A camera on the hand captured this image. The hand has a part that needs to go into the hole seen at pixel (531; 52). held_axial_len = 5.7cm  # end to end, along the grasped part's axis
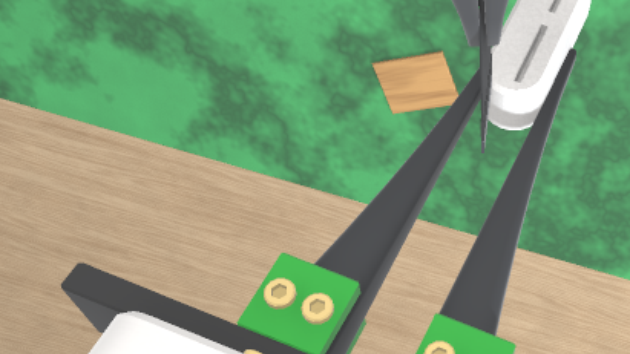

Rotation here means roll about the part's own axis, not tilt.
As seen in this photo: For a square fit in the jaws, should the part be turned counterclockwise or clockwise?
Counterclockwise
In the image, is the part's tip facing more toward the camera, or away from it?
Away
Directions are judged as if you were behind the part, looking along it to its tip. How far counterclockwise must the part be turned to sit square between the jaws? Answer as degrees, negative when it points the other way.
9
